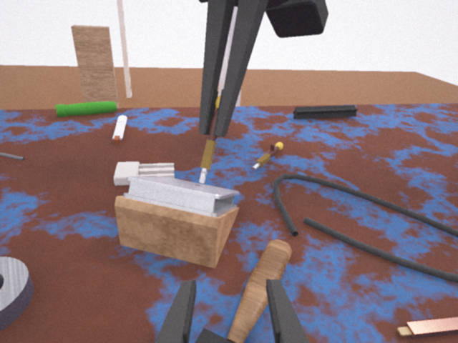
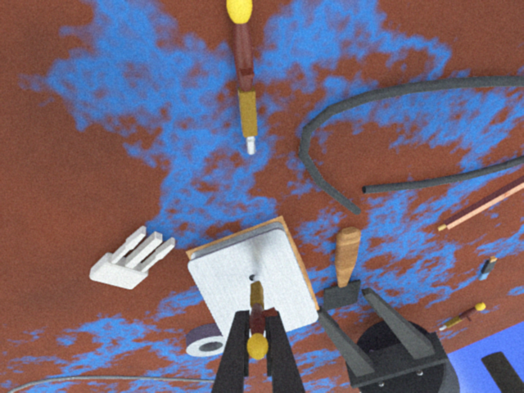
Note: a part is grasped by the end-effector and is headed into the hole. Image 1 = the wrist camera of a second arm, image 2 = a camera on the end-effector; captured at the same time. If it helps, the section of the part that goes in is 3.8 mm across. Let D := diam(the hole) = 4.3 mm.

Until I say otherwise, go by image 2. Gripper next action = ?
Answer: Tilt the part's rear end 5° further from the camera, pivoting on its tip. Shift the part 2 mm to the left and 1 mm further from the camera. Then guide it straight in.
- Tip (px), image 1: x=201, y=182
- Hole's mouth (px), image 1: x=197, y=185
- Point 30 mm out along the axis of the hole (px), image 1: x=205, y=142
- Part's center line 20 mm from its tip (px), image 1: x=208, y=154
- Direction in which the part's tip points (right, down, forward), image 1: [-0.23, 0.97, -0.08]
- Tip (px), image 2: x=256, y=278
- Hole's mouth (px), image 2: x=252, y=277
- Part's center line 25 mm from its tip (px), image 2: x=257, y=301
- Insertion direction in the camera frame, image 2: [-0.02, -0.29, 0.96]
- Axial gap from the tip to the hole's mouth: 2 mm
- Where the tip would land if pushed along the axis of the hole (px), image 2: x=256, y=276
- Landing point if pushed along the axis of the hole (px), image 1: x=201, y=185
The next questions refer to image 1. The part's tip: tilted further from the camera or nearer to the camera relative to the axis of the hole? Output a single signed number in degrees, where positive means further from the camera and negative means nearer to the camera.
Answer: -4
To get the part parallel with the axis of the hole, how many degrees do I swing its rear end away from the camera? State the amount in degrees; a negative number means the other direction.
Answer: -4
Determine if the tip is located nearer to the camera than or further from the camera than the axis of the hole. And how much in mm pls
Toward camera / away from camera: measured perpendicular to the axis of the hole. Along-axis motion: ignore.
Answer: 1 mm nearer
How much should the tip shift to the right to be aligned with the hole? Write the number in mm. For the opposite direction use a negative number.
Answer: -2
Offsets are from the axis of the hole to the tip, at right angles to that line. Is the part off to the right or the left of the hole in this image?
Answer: The right
